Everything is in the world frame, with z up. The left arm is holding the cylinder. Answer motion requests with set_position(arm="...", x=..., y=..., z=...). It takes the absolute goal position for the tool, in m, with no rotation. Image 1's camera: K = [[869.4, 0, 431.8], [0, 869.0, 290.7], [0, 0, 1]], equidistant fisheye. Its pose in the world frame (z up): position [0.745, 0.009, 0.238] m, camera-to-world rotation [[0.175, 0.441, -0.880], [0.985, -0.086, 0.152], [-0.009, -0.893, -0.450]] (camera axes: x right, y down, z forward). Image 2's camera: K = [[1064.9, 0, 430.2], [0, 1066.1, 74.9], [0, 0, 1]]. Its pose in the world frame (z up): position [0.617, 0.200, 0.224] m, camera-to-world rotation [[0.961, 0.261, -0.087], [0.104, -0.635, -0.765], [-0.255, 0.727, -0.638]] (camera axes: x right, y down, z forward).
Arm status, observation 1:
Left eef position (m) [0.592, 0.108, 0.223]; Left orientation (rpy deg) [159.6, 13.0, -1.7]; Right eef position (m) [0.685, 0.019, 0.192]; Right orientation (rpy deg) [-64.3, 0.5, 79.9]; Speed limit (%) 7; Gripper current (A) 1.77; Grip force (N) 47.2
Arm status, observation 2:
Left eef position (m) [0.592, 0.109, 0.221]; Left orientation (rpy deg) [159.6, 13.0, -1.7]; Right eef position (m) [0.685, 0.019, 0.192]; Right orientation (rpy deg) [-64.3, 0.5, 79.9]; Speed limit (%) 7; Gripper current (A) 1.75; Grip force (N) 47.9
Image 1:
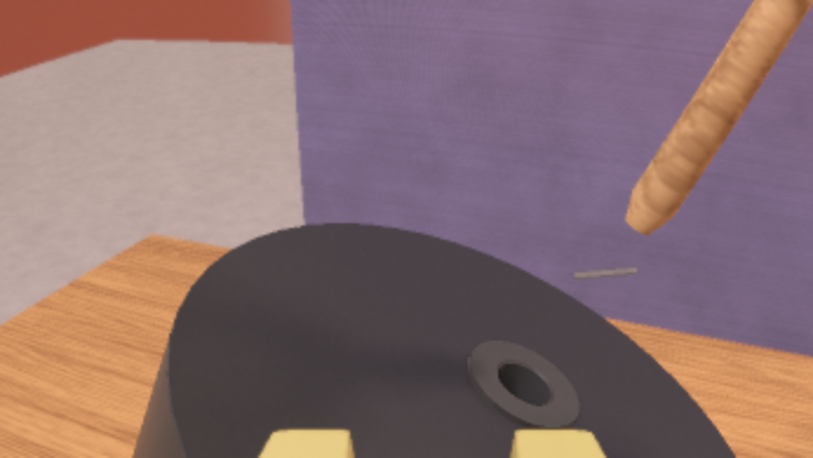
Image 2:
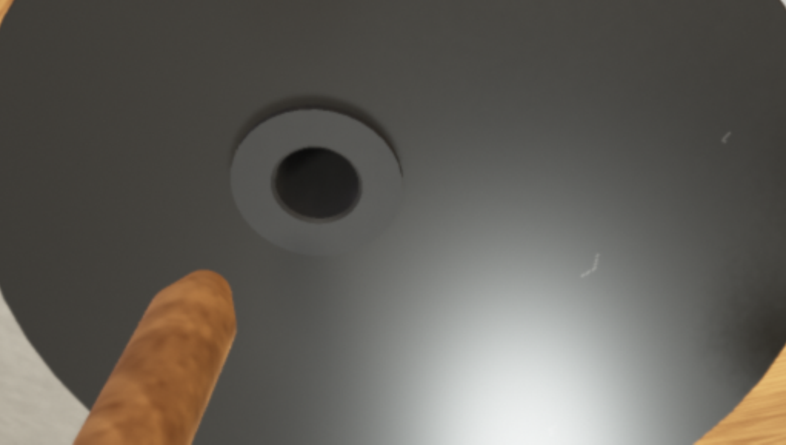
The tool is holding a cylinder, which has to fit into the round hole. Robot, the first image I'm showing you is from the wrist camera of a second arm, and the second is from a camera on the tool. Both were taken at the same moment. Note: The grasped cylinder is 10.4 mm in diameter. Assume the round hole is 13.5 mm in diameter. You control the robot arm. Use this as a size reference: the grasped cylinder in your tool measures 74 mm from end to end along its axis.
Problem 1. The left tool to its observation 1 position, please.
set_position(arm="left", x=0.592, y=0.108, z=0.223)
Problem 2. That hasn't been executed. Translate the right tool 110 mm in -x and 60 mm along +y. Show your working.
Now at [0.685, 0.019, 0.192]
Move by [-0.110, 0.060, 0.000]
x: 0.685 - 0.110 = 0.575
y: 0.019 + 0.060 = 0.079
z: 0.192 + 0.000 = 0.192
Answer: set_position(arm="right", x=0.575, y=0.079, z=0.192)
